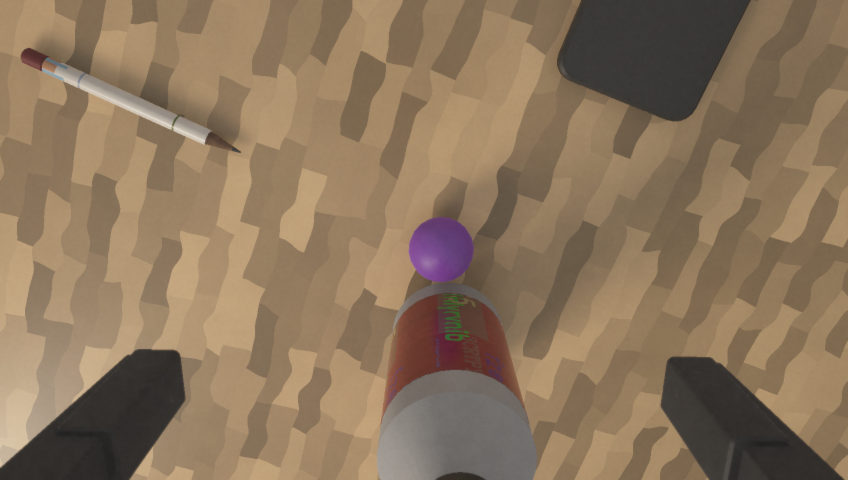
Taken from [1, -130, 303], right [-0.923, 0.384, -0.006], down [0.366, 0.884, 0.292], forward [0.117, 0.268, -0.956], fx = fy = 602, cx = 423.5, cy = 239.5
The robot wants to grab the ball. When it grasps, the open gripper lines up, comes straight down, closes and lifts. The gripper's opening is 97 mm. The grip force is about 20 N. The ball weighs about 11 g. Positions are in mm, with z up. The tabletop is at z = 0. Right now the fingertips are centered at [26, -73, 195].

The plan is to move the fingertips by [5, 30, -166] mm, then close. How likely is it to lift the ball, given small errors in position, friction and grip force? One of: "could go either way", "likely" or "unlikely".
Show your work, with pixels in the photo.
Open fingertips: [339, 254] and [540, 257]
Their height above the table: 28 mm
Way in: clear.
The fingers overlap it by 4 mm from their tips.
They meet a corner or a slope.
That's too steep for friction to hold.
Answer: unlikely

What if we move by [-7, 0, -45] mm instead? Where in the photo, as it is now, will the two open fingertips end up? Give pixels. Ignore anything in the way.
[270, 283] and [626, 288]

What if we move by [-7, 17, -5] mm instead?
[261, 418] and [708, 424]

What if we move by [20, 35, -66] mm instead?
[261, 382] and [558, 386]

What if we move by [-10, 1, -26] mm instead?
[263, 313] and [664, 318]

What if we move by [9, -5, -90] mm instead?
[254, 239] and [535, 243]

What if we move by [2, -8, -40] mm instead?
[222, 275] and [590, 280]
